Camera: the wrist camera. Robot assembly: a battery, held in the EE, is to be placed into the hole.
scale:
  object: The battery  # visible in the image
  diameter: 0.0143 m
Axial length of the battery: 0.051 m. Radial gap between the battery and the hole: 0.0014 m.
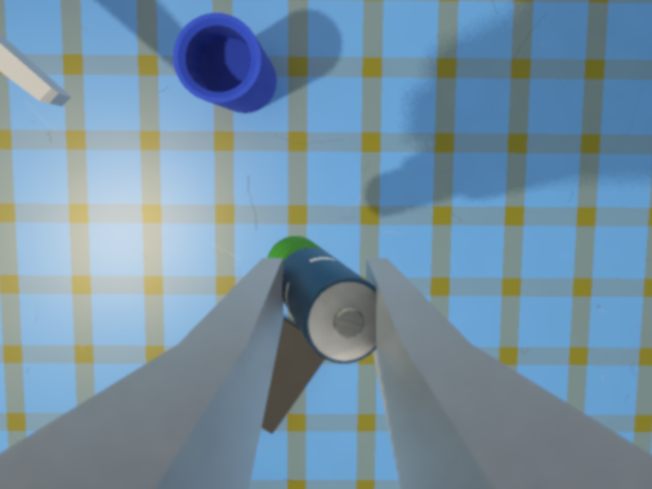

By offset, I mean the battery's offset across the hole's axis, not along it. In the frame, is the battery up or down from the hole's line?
It's down from the line in the frame.

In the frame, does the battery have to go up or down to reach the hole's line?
It has to go up in the frame.

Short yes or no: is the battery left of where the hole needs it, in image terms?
No

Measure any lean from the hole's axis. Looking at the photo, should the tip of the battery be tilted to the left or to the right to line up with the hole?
To the right.
